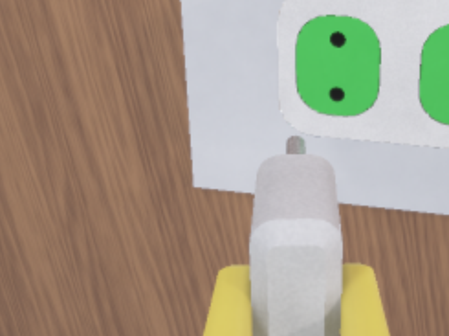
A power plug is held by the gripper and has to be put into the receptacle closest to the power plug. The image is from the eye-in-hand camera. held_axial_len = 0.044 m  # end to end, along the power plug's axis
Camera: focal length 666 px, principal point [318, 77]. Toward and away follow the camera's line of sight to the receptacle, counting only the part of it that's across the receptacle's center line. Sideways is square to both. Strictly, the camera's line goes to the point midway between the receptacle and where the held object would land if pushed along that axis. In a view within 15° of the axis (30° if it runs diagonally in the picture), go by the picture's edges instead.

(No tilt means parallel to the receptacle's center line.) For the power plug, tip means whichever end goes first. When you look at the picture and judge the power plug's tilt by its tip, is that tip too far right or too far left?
The tip is too far left.
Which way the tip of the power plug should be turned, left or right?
It should be turned to the right.
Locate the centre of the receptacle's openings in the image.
[337, 67]
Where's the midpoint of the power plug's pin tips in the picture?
[295, 180]
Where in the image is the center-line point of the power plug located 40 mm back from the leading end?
[296, 296]
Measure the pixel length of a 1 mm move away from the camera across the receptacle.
2.8
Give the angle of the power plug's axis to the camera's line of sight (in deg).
30 degrees
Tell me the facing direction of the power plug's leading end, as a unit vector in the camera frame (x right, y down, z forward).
[-0.03, -0.37, 0.93]
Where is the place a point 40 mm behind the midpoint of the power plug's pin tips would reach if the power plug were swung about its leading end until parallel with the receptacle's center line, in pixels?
[245, 292]
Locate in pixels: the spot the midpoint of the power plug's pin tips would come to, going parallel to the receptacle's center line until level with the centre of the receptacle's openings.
[343, 73]
